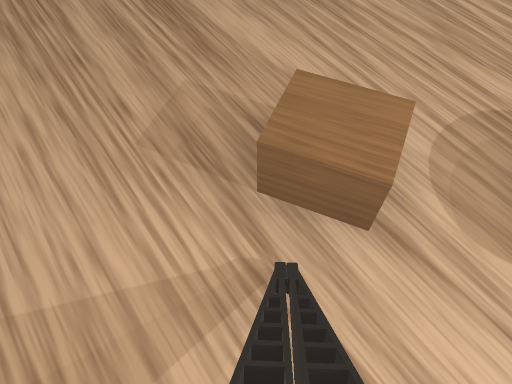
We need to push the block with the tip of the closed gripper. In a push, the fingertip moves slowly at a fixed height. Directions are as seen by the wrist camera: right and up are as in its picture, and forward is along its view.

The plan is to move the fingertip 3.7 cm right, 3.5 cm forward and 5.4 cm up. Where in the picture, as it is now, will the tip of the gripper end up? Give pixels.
[346, 163]

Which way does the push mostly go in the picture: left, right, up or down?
up

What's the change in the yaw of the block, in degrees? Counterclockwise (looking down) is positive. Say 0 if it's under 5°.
27

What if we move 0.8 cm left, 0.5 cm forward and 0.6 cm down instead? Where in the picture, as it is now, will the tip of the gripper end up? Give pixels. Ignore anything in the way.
[269, 278]

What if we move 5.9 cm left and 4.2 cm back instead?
[136, 292]
